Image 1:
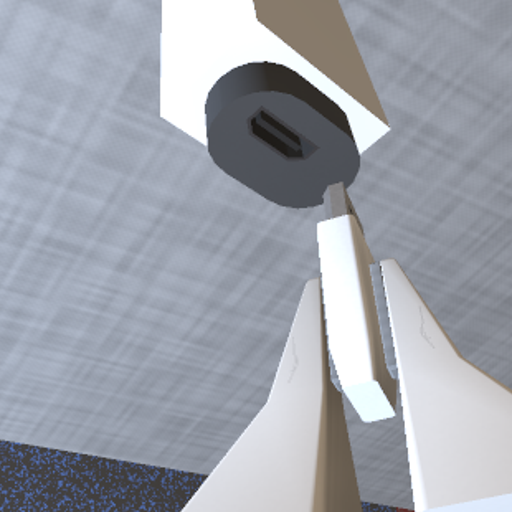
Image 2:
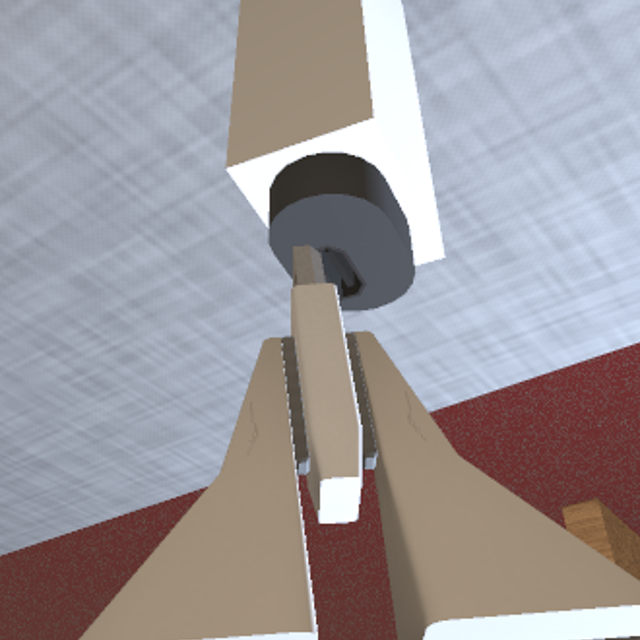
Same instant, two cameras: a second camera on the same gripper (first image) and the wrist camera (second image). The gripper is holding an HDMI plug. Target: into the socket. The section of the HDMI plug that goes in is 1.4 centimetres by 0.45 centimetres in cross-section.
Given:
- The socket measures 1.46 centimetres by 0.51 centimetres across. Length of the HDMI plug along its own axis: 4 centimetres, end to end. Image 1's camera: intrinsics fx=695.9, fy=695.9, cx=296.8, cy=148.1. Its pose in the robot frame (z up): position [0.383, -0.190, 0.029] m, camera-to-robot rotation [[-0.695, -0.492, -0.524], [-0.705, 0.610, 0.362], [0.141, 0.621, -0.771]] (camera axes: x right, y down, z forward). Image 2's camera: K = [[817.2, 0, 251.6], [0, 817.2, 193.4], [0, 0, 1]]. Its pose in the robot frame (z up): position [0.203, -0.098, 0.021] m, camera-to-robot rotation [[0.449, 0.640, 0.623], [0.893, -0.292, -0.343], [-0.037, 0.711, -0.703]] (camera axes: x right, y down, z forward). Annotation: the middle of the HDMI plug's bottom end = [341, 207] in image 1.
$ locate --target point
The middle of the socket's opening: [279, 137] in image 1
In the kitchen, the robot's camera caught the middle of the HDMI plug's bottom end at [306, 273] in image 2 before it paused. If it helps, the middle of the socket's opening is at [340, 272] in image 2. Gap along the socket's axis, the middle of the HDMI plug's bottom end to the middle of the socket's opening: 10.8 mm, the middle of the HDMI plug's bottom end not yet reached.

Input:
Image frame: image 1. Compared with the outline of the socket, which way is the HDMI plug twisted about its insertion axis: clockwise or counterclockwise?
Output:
It's twisted clockwise.
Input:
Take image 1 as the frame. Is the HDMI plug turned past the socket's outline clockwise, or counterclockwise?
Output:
clockwise
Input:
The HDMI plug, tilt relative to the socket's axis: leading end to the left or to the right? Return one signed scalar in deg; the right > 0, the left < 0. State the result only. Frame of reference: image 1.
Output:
5.3
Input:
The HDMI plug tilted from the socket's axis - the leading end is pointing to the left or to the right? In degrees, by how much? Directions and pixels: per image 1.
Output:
Right, 5.3°
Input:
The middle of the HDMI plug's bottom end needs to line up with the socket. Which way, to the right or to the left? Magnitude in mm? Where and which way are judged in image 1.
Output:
Left, 8.5 mm
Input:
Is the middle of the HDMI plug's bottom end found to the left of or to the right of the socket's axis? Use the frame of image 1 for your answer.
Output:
Right
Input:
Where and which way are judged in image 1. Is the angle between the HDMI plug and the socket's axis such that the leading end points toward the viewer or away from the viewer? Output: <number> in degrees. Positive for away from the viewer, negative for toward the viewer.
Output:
-3.1
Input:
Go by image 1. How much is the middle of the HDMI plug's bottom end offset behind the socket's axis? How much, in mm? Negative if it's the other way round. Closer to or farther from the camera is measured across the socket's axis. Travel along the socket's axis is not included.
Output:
11.8
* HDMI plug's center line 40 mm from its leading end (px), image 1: [369, 402]
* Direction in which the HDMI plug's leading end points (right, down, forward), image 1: [-0.06, -0.68, 0.73]
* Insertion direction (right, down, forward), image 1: [-0.14, -0.62, 0.77]
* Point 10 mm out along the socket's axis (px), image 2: [342, 315]
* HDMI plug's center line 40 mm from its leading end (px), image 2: [339, 501]
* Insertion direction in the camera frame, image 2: [0.04, -0.71, 0.70]
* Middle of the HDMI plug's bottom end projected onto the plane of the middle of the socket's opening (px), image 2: [305, 225]
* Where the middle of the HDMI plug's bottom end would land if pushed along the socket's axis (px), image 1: [331, 171]
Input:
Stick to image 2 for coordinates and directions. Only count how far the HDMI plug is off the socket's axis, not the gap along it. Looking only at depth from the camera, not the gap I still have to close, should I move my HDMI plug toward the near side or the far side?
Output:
Toward the far side.
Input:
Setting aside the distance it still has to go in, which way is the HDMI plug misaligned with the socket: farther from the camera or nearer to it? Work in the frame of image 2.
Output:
Nearer
